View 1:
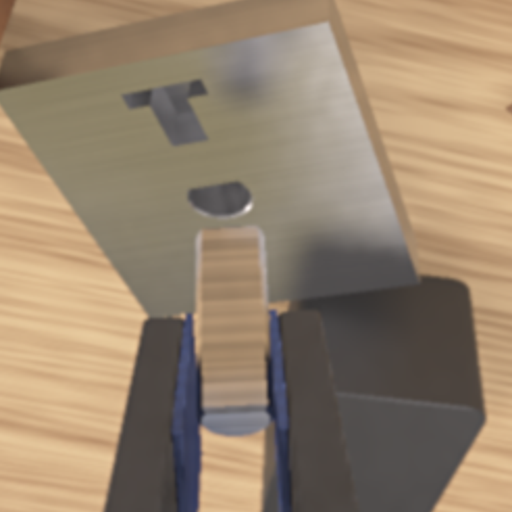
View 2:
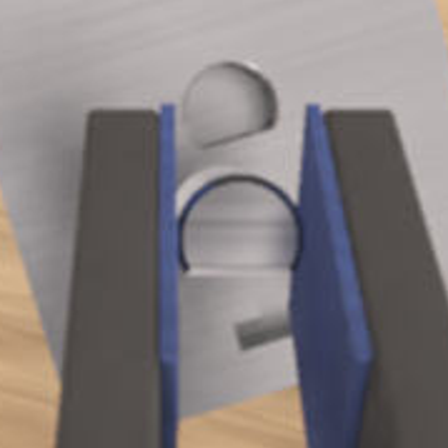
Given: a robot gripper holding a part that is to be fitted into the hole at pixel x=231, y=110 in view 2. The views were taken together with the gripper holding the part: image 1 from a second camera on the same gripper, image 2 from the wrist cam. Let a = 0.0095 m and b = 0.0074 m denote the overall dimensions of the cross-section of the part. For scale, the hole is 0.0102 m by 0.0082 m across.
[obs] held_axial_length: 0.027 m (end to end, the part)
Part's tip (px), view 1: (230, 235)
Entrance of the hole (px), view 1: (219, 197)
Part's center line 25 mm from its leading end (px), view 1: (235, 402)
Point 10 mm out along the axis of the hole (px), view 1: (214, 249)
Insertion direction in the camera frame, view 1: [0.07, -0.69, 0.72]
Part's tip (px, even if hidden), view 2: (221, 215)
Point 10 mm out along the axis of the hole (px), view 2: (246, 107)
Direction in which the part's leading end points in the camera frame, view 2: [0.00, -0.09, 1.00]
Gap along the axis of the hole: 0.015 m
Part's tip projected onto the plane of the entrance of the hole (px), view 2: (200, 206)
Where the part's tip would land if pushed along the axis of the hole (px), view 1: (237, 154)
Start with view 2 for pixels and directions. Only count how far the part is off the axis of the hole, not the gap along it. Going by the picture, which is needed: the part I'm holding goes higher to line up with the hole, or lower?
higher
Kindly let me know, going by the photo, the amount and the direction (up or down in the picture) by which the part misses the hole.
Down, 10 mm
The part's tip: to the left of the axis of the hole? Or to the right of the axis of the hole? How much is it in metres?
Left, 0.003 m
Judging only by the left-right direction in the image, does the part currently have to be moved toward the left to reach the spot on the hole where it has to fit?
No
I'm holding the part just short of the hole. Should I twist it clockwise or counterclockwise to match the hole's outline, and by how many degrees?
Counterclockwise, 16.2 degrees.
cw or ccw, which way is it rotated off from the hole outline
cw
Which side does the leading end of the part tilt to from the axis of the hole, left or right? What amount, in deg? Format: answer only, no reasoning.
Right, 5.4°
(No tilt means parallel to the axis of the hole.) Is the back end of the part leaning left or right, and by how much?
Left, 5.4°
